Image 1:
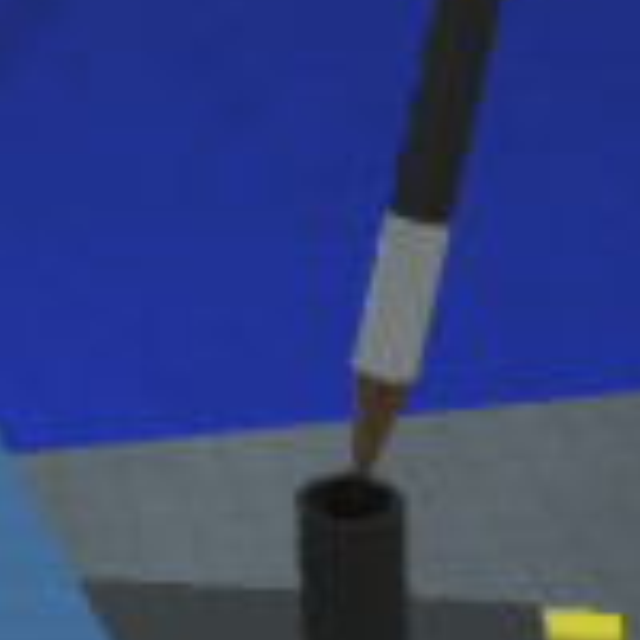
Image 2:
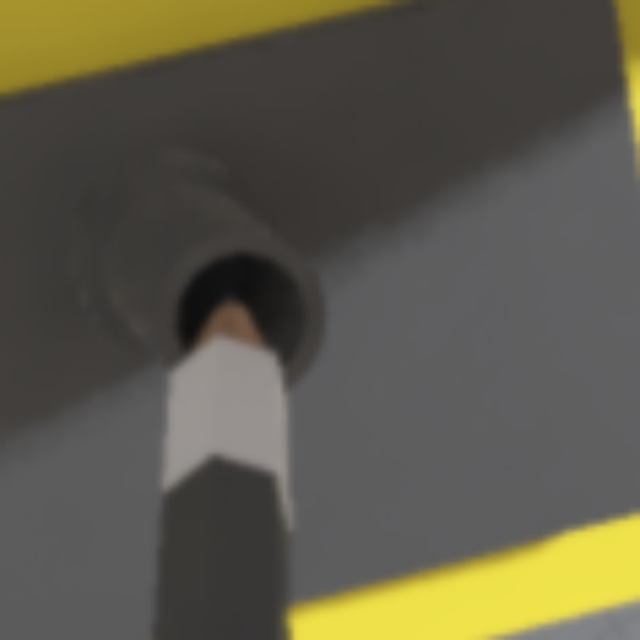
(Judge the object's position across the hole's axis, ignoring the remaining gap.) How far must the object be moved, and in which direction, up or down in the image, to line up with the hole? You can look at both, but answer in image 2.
1.7 mm down

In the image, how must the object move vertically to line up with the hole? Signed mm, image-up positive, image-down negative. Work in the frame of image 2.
-1.7 mm

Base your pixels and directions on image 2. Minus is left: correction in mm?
0.9 mm

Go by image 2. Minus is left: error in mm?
-0.9 mm

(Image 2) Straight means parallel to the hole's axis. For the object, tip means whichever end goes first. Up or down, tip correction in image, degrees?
Down 10°

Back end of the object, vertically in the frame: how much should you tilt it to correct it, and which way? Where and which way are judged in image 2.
10°, up

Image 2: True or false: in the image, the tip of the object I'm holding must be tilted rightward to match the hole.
False

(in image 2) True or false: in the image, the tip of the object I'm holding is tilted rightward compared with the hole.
True

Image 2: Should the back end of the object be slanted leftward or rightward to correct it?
It should be slanted rightward.
